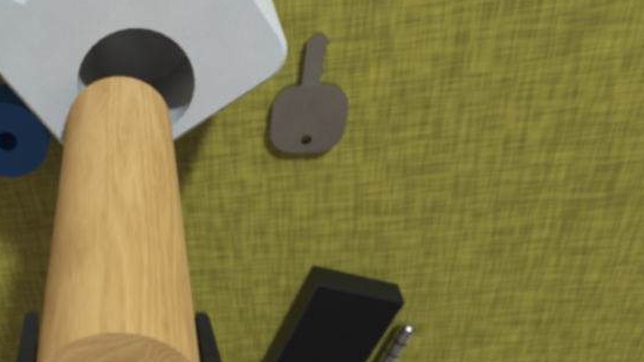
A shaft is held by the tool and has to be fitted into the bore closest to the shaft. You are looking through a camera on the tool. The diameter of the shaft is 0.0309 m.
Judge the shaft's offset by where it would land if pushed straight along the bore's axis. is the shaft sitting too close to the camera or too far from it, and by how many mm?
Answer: too far from the camera, 12.3 mm
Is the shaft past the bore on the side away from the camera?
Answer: Yes
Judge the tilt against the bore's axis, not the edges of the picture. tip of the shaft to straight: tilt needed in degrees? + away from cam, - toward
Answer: -2°
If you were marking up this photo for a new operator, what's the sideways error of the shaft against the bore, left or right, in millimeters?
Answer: Left, 4.2 mm
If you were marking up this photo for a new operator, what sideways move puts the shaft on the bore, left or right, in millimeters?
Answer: Right, 4.2 mm
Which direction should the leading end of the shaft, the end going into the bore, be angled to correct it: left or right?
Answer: right
